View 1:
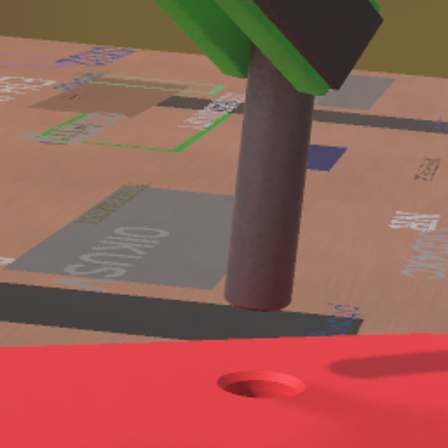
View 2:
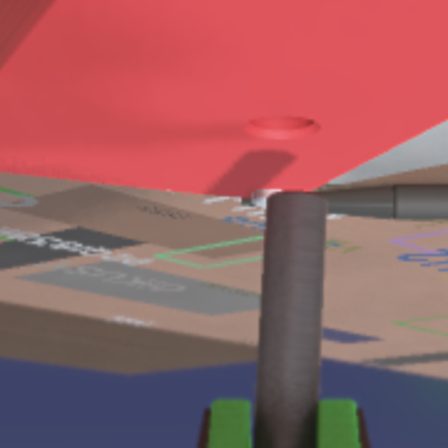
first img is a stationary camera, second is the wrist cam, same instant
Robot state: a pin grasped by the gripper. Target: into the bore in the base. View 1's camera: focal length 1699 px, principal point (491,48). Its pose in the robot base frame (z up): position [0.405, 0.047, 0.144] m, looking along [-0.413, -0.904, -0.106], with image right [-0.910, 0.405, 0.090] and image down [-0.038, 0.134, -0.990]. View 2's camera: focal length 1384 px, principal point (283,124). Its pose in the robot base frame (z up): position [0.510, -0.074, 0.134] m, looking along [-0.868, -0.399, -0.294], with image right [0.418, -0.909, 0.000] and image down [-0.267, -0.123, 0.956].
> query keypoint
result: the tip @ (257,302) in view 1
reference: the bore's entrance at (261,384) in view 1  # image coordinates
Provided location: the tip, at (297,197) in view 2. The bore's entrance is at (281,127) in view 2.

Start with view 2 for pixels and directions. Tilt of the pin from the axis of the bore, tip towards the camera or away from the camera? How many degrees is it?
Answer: 0.0°
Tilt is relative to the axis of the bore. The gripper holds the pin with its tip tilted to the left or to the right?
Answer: The tip is tilted to the right.
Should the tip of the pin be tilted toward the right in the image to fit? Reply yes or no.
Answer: no
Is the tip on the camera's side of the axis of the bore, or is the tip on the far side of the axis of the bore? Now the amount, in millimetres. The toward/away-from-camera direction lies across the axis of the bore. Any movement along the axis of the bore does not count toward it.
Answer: 0 mm
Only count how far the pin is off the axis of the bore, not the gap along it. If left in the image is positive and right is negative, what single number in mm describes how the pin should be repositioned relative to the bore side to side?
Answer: +2 mm
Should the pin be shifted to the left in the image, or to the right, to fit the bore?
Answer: It should be shifted to the left.
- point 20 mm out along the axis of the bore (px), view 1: (273,226)
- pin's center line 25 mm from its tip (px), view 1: (279,106)
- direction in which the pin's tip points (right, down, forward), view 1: [-0.13, 0.98, 0.14]
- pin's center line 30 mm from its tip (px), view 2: (285,418)
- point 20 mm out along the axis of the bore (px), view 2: (281,268)
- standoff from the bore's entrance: 10 mm
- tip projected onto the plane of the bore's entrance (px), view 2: (296,128)
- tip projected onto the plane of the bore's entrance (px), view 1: (251,379)
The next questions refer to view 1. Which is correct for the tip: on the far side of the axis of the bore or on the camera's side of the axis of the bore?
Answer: far side
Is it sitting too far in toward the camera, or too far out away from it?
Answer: Too far out away from it
